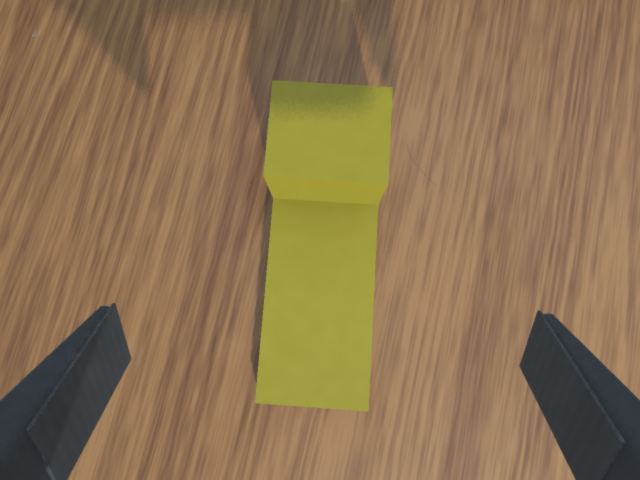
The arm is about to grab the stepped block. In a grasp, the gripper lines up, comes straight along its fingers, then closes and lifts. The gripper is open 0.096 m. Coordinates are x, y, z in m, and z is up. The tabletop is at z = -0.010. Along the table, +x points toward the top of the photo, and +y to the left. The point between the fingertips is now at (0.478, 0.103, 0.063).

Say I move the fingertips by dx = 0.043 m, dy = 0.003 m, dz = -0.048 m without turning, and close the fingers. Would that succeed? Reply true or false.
false

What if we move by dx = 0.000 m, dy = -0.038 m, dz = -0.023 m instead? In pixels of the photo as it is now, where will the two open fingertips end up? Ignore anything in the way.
(291, 329) and (626, 335)

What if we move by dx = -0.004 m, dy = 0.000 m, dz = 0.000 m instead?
(122, 349) and (529, 356)
